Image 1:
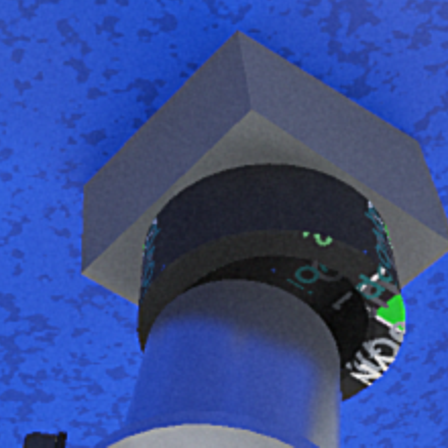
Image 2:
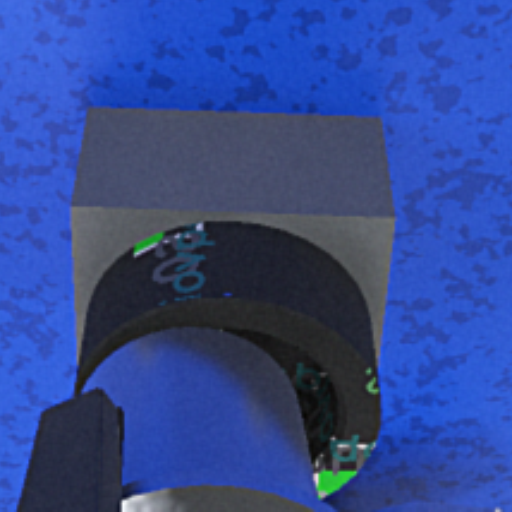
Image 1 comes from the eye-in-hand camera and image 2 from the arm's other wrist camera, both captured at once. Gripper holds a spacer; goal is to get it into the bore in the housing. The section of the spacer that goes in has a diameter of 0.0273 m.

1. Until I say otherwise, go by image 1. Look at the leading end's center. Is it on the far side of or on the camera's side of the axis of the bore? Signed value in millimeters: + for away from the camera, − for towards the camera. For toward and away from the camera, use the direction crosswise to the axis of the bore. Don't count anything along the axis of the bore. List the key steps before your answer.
Image 1: leading end at x=241, y=364, bore at x=271, y=332
Image 2: leading end at x=187, y=429, bore at x=226, y=417
Let g be the gap along the axis, d the offset away from image 1's camera, and s the offset to the right in image 1
s ≈ -4.3 mm
In image 1 it looks 4.0 mm out along the axis: 0.76 g + 0.65 d + 0.01 s = 4.0
In image 2 it looks -4.6 mm across the axis (right is positive): -0.75 d + 0.66 s = -4.6
Solving: g = 3.3 mm, d = 2.3 mm
Final answer: 2.3

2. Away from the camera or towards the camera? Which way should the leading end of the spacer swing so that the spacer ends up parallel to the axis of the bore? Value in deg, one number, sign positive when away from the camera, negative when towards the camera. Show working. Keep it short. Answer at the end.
If it were straight, the spacer would be seen about 51° from end-on
It's seen about 39° from end-on
Its rear end leans 51 - 39 = 12° towards the camera, so its leading end points away from the camera
Final answer: -12

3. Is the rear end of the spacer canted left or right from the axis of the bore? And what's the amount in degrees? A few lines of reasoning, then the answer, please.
Leading end at x=241, y=364
10 mm back along its center line: x=234, y=416
If it were straight, that would be at x=243, y=428
The difference has a component of 8.2 px left
At about 7.69 px/mm, that's 8.2 / 7.69 = 1.1 mm
Its rear end leans asin(1.1 / 10) = 6° that way, so its leading end points right
Final answer: 6° left

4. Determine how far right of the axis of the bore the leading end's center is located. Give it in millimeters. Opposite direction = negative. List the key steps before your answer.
Leading end at x=241, y=364, bore at x=271, y=332
Gap along the axis ≈ 3.3 mm
Pushed straight in, it lands at x=241, y=344
Its miss has a component of 30.6 px left
Scale that way ≈ 7.05 px/mm
Offset = 30.6 / 7.05 = 4.3 mm
Final answer: -4.3

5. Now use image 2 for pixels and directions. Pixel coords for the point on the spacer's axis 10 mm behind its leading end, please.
x=191, y=488

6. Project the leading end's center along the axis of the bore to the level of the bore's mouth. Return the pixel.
x=188, y=406

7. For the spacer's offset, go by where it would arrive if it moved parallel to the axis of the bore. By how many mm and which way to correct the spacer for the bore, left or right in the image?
4.7 mm right

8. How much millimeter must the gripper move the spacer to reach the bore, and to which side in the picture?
4.7 mm to the right
